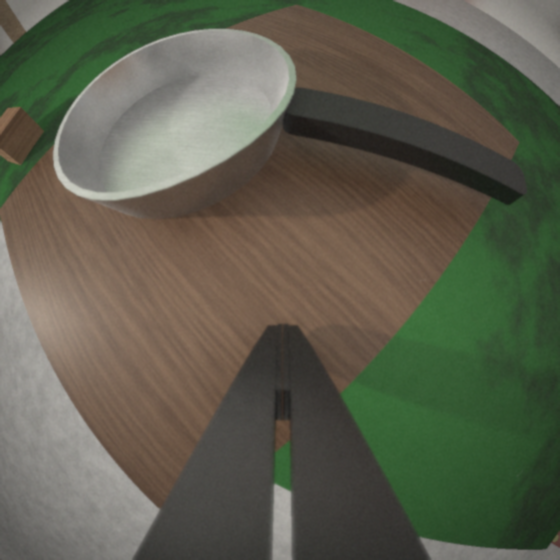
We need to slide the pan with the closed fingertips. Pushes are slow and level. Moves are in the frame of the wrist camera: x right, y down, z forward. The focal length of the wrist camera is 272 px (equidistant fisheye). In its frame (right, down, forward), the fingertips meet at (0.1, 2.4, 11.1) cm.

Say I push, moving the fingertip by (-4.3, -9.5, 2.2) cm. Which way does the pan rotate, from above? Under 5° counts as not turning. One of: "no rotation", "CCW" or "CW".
no rotation

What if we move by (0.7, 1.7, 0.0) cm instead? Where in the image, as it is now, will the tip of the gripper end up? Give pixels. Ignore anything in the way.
(299, 377)

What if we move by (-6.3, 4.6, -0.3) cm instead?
(151, 425)

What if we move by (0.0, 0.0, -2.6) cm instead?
(283, 355)

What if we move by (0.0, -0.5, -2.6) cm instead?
(283, 341)
